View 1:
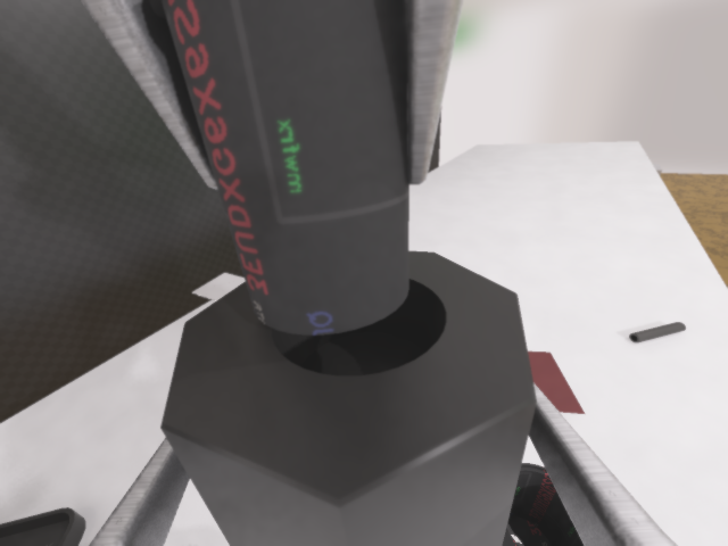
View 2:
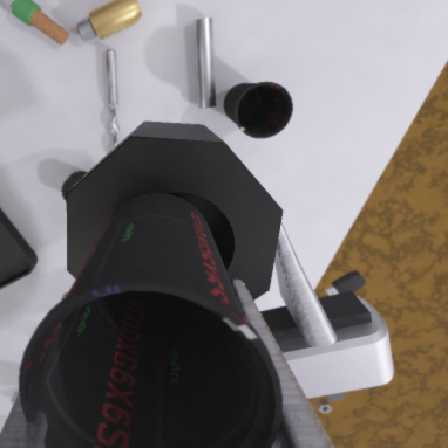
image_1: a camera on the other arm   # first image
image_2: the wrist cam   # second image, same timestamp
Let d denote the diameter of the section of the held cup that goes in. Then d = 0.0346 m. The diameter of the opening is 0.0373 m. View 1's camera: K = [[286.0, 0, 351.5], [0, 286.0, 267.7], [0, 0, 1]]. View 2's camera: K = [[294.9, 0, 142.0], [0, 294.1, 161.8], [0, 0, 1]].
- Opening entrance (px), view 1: (357,310)
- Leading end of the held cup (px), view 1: (331,288)
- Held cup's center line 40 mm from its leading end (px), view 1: (302,83)
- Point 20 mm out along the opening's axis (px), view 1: (347,222)
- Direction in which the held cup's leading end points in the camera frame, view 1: [0.10, 0.91, 0.40]
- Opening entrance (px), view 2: (177,245)
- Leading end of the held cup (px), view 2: (157,244)
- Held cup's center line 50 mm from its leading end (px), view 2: (146,393)
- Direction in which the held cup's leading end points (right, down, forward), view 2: [0.09, -0.19, 0.98]
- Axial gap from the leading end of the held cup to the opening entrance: 3.9 mm
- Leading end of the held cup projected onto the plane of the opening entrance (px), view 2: (158,238)
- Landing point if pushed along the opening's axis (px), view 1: (333,302)

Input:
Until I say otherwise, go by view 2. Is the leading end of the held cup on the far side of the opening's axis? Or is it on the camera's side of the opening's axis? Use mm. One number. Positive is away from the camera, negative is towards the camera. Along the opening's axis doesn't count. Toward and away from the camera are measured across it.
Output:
-2.2

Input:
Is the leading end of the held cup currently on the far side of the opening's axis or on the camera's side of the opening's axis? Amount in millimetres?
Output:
Camera's side, 2.2 mm

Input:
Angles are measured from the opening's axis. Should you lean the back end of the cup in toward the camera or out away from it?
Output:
away

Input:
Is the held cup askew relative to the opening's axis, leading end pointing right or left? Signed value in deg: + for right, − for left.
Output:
0
